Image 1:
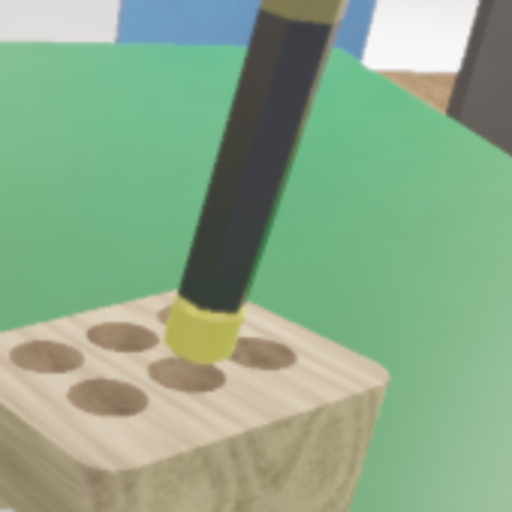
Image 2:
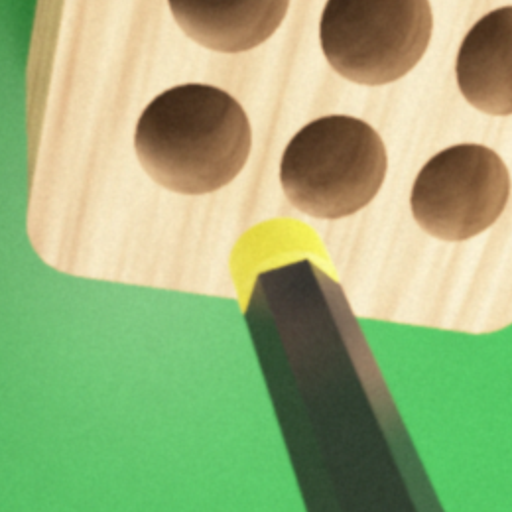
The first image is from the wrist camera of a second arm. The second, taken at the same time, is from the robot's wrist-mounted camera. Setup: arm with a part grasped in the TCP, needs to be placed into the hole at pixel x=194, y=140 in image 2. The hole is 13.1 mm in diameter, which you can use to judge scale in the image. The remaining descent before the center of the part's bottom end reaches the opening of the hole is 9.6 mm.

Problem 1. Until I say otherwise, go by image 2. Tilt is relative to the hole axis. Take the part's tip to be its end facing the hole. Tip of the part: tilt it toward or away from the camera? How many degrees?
Away, 7°

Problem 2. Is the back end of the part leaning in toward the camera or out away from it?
away

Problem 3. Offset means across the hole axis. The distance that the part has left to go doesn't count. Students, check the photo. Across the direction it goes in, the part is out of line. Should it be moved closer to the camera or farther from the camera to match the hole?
Closer

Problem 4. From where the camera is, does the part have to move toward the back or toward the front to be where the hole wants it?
front

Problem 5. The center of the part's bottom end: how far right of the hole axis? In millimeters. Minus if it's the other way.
+3

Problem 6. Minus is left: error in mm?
3 mm
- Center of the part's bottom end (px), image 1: (196, 349)
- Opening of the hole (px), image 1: (107, 397)
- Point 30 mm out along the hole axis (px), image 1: (131, 212)
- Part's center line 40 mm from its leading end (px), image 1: (280, 78)
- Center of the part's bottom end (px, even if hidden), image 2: (274, 254)
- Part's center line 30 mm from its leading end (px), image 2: (346, 438)
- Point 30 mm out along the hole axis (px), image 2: (239, 261)
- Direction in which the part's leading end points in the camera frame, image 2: [-0.27, -0.60, 0.76]
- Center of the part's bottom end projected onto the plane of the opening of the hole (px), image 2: (258, 218)
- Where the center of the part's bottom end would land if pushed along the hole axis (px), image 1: (186, 404)
